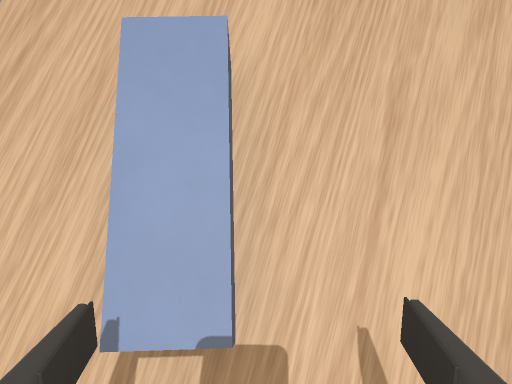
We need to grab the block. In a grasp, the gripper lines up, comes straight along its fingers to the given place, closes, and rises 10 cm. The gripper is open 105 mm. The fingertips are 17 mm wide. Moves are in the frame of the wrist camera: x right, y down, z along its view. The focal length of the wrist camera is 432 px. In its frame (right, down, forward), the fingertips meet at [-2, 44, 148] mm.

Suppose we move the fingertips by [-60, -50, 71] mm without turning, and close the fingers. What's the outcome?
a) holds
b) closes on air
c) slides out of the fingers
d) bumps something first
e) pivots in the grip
a

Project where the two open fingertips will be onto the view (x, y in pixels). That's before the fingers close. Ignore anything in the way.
[29, 181] and [237, 179]

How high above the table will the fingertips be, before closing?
31 mm

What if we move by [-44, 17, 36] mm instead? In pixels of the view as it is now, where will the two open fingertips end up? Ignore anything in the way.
[23, 337] and [270, 334]

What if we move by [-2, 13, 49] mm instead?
[131, 319] and [362, 316]

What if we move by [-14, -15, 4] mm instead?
[60, 276] and [358, 272]

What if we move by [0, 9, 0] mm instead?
[95, 350] and [401, 345]

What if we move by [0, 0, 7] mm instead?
[102, 318] and [395, 314]
